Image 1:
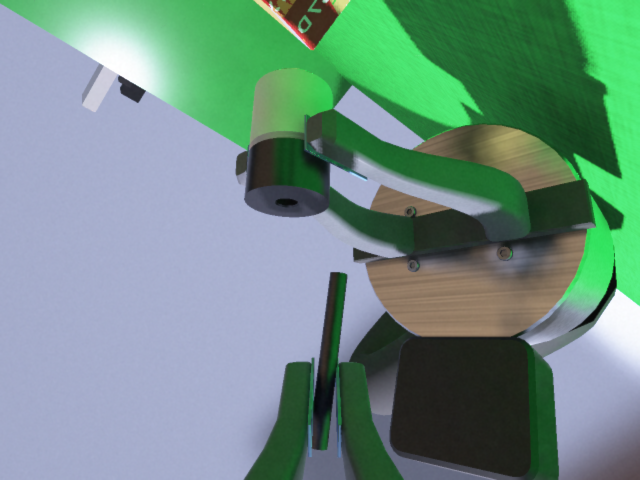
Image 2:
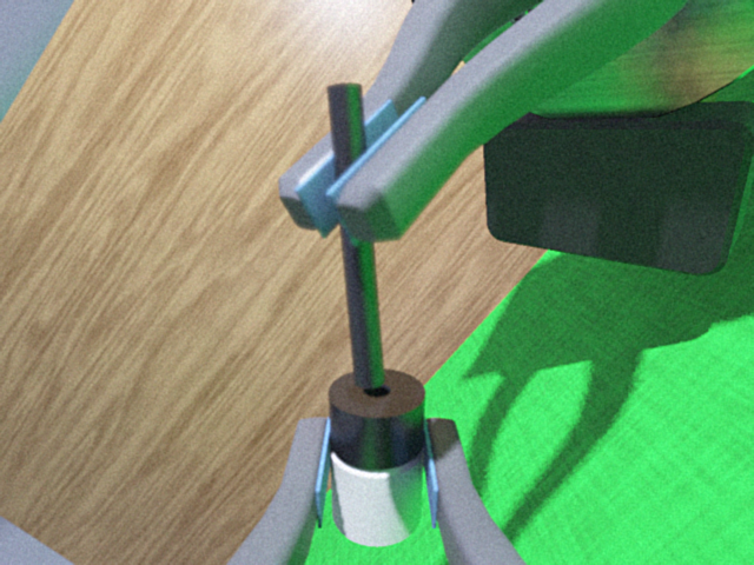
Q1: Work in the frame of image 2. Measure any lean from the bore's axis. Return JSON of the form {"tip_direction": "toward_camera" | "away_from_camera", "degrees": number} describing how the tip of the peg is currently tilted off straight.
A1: {"tip_direction": "toward_camera", "degrees": 4}

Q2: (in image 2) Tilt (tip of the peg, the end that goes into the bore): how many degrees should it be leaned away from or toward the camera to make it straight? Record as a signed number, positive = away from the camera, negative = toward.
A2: 4°

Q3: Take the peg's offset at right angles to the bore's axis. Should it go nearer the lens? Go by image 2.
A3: No

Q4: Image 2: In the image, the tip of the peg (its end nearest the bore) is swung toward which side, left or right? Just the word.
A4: right

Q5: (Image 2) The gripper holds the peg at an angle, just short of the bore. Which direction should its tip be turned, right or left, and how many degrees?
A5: Left, 4 degrees

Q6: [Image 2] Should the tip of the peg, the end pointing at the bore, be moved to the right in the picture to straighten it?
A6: No

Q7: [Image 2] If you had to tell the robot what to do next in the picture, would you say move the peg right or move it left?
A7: I'd say move it right.

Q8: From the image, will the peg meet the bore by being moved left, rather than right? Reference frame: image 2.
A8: No

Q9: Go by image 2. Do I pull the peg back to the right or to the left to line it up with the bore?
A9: right
